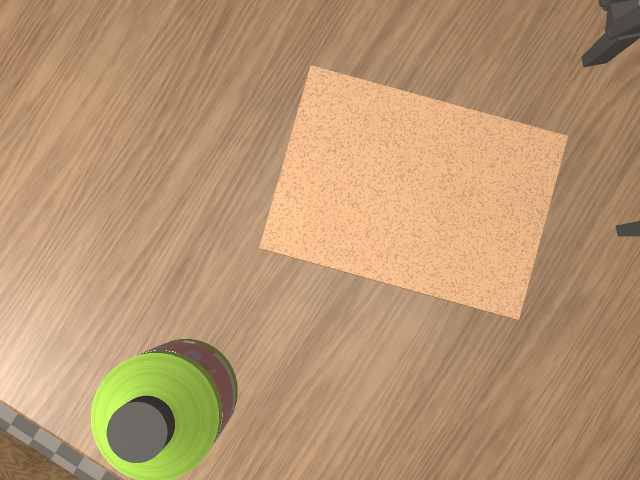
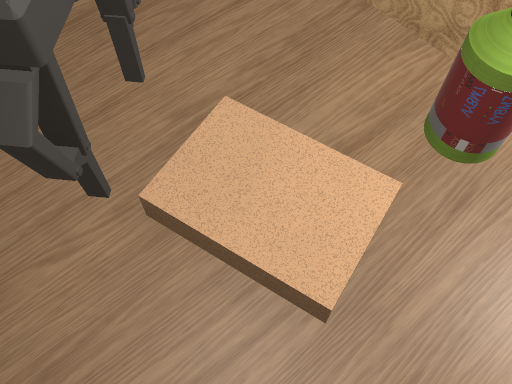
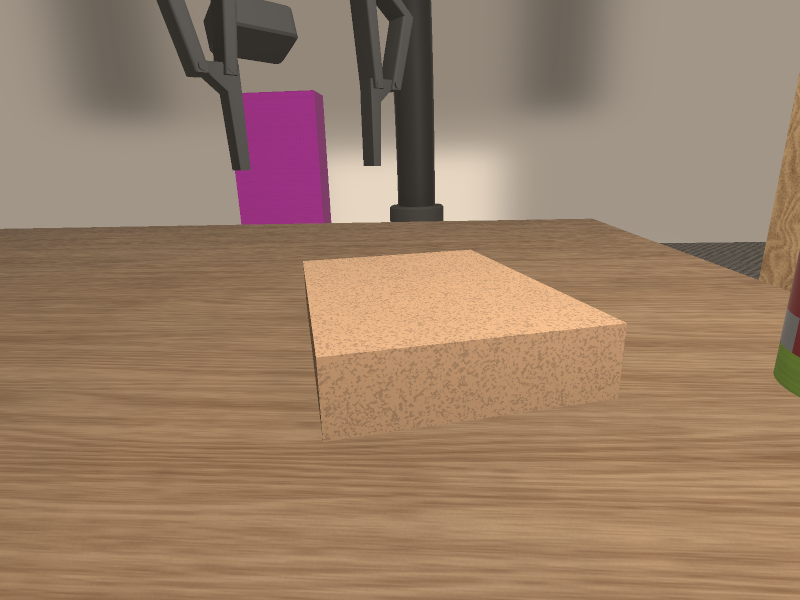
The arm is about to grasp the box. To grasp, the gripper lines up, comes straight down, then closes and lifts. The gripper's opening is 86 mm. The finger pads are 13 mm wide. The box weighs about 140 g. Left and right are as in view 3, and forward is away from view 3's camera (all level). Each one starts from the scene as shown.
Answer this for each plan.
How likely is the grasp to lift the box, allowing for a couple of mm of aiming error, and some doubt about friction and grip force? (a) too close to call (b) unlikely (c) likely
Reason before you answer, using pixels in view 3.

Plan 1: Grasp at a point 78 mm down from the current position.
Open fingertips: [261, 299] and [373, 276]
Their height above the table: 10 mm
Way in: clear.
The fingers overlap it by 21 mm from their tips.
They only catch its edge, so the first finger pushes it aside.
Answer: b

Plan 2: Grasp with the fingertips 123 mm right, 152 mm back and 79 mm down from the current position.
Open fingertips: [517, 431] and [645, 356]
Their height above the table: 9 mm
Way in: clear.
The fingers overlap it by 22 mm from their tips.
They meet a corner or a slope.
That's too steep for friction to hold.
Answer: b
